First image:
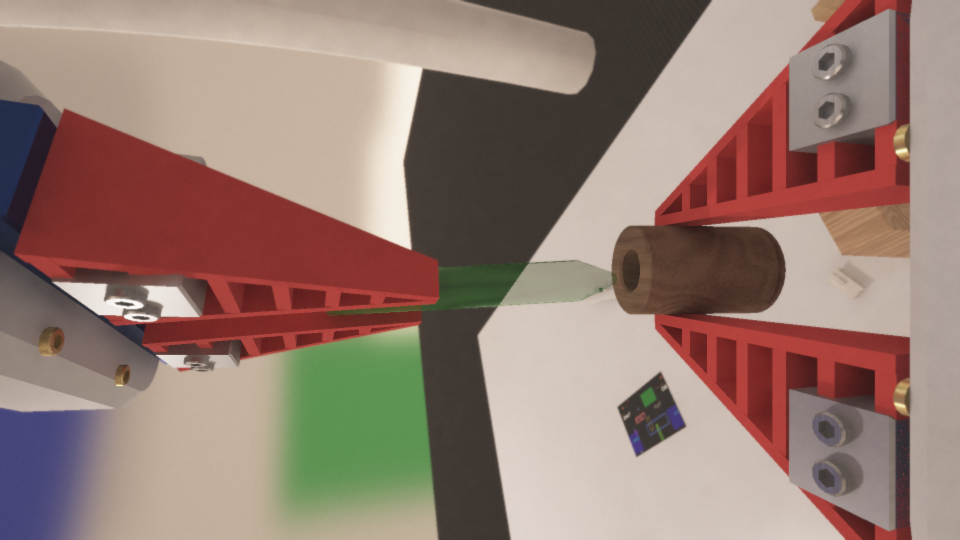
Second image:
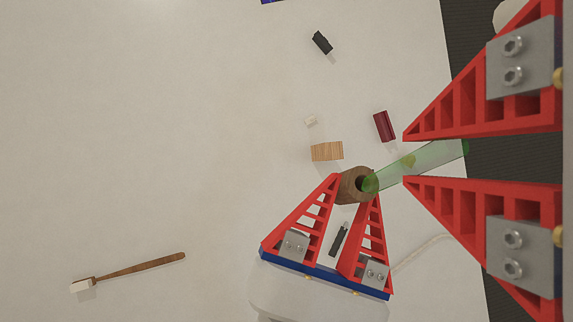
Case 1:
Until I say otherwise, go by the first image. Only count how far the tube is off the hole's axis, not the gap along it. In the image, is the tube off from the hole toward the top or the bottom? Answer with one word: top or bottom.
bottom
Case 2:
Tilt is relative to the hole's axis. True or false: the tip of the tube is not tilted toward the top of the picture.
False
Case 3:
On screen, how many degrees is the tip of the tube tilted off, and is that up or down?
3°, up
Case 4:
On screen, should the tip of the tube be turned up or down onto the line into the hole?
down
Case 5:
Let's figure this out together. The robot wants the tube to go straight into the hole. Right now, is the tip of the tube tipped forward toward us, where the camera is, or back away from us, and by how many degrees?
Forward toward us, 6 degrees.
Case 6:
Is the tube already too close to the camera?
Yes
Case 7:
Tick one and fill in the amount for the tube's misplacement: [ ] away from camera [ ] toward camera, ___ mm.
Toward camera, 6 mm
